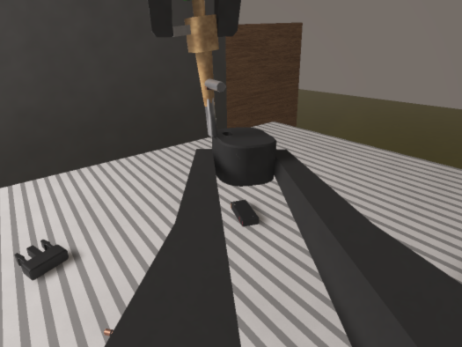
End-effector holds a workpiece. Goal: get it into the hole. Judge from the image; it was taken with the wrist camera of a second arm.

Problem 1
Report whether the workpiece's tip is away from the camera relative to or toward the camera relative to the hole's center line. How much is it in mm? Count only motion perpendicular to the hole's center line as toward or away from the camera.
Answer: 3 mm toward
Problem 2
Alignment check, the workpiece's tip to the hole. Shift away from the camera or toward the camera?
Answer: away
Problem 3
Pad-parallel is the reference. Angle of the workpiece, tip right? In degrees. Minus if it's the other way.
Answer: 6.9
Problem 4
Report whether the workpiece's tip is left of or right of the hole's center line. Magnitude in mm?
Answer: 6 mm left
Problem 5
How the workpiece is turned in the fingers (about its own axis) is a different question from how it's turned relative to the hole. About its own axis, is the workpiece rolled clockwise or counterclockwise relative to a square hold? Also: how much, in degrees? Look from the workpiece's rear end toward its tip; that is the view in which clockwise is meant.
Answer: Hard to tell from this view: probably between 22.0 deg clockwise and 23.0 deg counterclockwise. A closer look or another angle would help.
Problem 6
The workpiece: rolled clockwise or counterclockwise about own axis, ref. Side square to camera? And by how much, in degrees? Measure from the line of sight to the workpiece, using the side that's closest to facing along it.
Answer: Hard to tell from this view: somewhere between 2.0 deg counterclockwise and 47.0 deg counterclockwise. I'd look again from closer, or from another side.
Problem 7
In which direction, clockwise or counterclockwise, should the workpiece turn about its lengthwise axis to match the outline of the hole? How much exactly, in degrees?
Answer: Unclear from this view: probably between 16.0 deg clockwise and 29.0 deg counterclockwise. I'd look again from closer, or from another side.
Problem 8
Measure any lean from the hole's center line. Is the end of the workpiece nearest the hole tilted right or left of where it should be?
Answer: right
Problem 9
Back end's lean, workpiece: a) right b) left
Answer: b
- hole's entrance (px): (227, 133)
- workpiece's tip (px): (212, 134)
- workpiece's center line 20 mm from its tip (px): (207, 85)
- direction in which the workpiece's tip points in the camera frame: [0.13, 0.92, 0.37]
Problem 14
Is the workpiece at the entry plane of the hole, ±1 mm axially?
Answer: yes
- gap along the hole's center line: 0 mm
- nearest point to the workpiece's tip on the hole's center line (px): (227, 133)
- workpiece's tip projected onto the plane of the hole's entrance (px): (212, 135)
